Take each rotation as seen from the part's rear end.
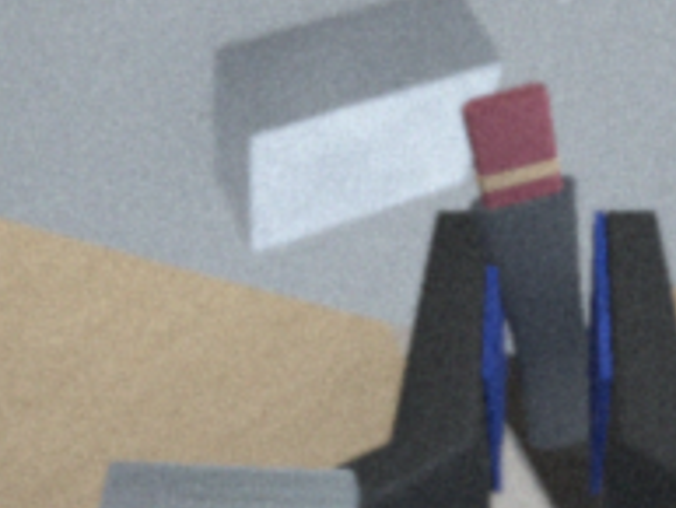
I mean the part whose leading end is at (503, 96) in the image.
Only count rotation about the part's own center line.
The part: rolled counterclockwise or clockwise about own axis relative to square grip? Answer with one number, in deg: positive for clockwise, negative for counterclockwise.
14
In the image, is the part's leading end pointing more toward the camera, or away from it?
toward
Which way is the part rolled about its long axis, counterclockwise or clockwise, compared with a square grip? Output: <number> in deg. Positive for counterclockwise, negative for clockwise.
-14
